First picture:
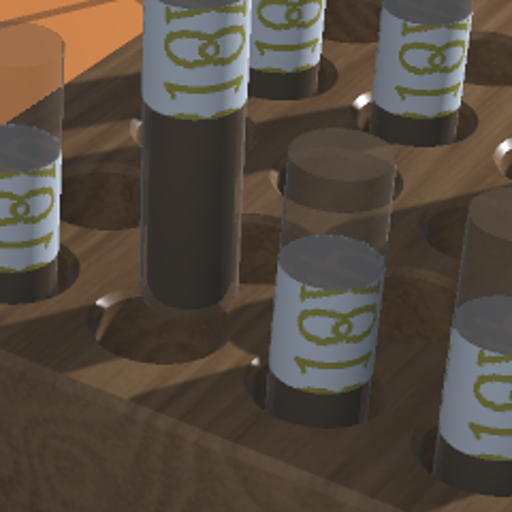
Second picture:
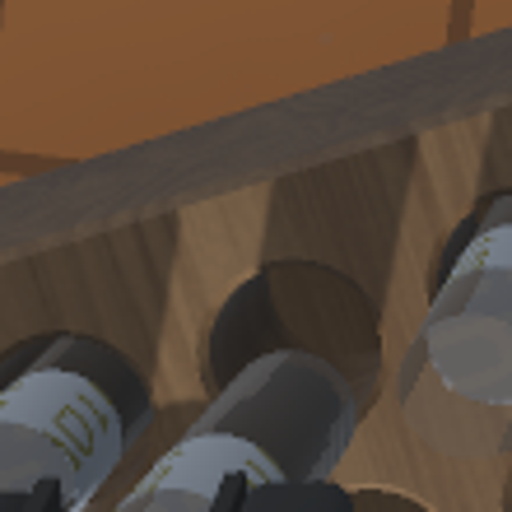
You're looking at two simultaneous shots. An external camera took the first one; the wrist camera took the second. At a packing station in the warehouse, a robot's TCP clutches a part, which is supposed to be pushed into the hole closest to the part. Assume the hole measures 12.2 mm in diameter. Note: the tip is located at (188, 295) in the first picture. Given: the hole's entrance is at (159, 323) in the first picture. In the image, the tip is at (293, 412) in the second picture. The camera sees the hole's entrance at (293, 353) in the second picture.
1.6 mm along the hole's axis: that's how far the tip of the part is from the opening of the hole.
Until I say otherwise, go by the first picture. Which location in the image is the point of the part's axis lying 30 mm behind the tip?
(197, 5)

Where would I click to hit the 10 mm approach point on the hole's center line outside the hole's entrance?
(164, 230)

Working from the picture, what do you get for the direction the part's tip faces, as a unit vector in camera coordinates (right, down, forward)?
[0.01, 0.81, 0.59]

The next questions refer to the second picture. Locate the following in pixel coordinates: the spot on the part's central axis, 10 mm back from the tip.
(259, 454)

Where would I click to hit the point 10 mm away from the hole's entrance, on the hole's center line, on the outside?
(260, 399)

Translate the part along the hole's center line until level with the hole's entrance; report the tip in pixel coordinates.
(298, 404)

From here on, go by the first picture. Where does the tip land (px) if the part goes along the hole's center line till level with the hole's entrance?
(187, 310)

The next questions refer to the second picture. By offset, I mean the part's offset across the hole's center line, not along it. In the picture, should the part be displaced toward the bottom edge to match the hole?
No

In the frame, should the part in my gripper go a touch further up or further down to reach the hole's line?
up

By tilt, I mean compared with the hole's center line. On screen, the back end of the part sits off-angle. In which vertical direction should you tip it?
Down
